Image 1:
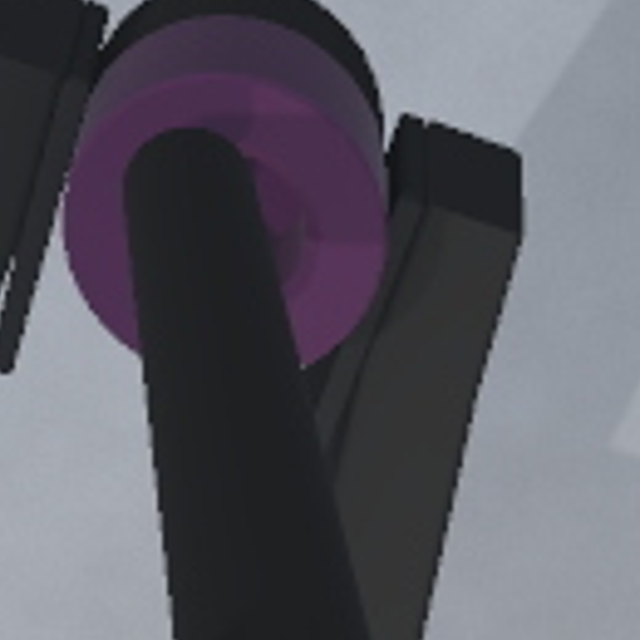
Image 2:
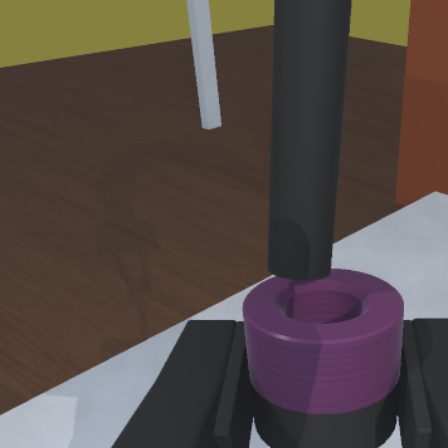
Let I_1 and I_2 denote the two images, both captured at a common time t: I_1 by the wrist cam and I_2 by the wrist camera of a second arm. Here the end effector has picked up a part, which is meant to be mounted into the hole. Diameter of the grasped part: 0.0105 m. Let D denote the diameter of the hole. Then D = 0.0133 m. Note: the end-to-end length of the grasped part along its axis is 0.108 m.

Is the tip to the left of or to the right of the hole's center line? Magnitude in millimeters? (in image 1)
3.2 mm left
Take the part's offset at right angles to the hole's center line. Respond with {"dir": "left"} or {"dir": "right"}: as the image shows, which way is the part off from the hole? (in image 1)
{"dir": "left"}
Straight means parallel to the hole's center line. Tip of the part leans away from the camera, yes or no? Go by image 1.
Yes
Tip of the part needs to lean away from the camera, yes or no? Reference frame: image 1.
No
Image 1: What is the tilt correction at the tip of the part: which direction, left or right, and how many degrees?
Right, 6.0°
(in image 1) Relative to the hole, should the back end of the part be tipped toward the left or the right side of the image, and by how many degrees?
Toward the left side, 6.0 degrees
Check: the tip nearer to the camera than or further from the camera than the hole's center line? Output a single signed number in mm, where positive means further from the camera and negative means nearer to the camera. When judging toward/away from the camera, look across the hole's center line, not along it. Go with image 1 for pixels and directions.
-4.7
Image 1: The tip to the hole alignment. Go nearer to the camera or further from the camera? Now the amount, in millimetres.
4.7 mm further
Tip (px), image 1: [189, 193]
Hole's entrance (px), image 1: [225, 236]
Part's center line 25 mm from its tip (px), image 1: [210, 311]
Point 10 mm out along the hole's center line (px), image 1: [219, 290]
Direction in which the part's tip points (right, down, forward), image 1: [-0.15, -0.58, 0.80]
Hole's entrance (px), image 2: [323, 300]
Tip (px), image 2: [299, 269]
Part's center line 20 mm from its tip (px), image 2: [305, 142]
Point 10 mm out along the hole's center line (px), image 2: [322, 242]
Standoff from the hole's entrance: 3.6 mm
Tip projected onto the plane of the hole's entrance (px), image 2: [300, 289]
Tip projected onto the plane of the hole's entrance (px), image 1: [191, 175]
